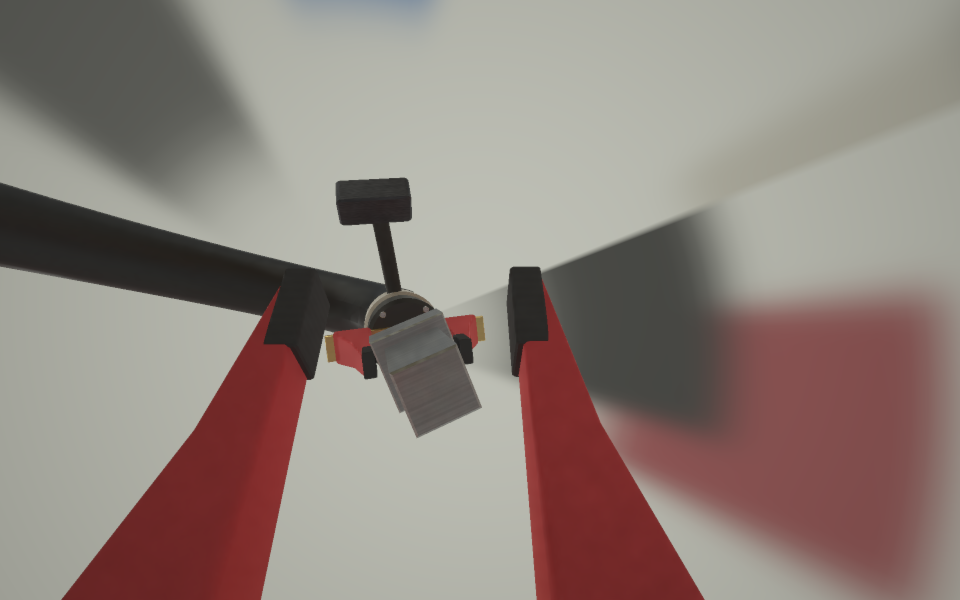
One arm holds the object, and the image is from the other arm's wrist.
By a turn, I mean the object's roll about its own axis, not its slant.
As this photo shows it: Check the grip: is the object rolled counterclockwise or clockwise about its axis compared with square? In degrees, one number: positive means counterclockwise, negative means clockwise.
16
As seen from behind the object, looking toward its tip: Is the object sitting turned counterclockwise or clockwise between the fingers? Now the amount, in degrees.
16 degrees clockwise
